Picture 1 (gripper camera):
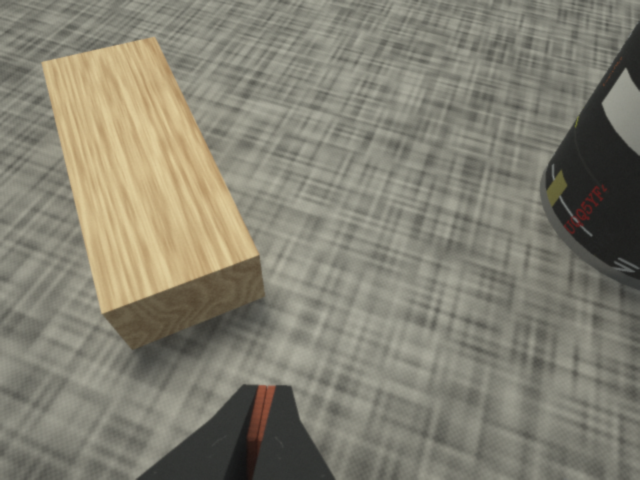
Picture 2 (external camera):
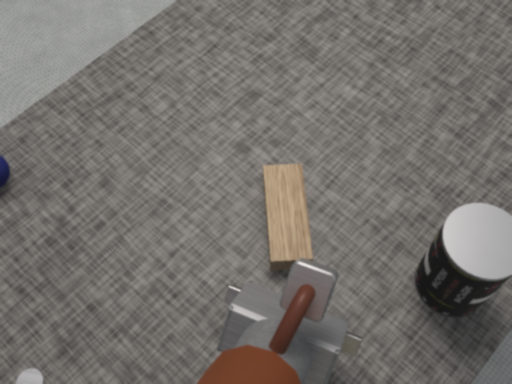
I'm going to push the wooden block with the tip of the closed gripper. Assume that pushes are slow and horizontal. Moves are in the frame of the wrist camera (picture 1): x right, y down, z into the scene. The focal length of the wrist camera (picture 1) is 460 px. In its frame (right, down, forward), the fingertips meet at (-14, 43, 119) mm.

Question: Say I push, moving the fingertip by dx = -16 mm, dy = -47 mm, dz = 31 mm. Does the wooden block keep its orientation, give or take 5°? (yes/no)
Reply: no
